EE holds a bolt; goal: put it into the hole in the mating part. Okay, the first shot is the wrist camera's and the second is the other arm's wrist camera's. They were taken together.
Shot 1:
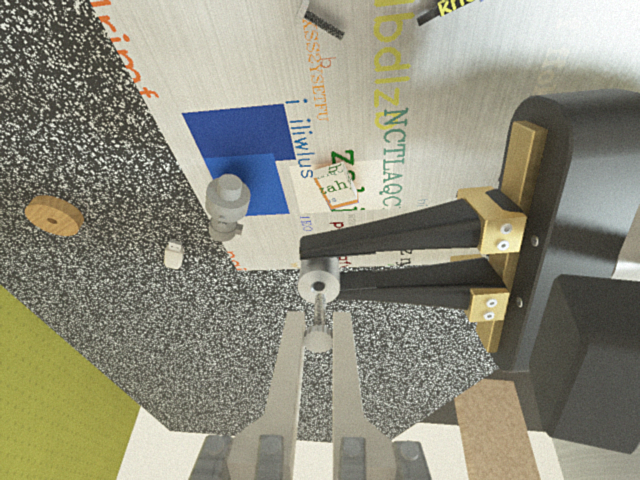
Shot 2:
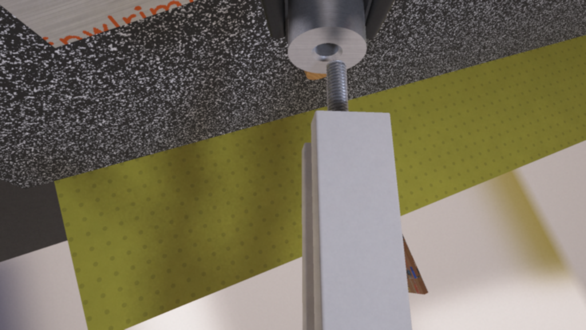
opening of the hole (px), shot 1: [318, 287]
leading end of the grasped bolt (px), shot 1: [320, 296]
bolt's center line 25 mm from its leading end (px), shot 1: [318, 337]
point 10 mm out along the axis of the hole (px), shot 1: [317, 301]
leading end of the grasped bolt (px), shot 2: [336, 65]
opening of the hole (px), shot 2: [326, 52]
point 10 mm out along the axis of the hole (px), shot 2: [327, 88]
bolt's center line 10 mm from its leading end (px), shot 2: [337, 102]
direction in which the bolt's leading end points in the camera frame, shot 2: [0.00, -0.96, 0.27]
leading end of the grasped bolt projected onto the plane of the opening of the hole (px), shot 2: [335, 50]
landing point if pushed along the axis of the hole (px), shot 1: [320, 291]

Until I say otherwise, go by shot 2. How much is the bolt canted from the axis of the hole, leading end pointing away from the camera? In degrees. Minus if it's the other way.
0

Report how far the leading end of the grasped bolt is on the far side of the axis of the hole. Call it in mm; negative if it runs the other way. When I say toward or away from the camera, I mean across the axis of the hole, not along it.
-1

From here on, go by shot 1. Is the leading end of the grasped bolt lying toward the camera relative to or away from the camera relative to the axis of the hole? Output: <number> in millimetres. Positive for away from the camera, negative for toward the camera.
2

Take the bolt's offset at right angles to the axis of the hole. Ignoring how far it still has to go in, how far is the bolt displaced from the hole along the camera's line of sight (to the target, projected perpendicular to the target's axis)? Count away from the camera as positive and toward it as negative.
+2 mm
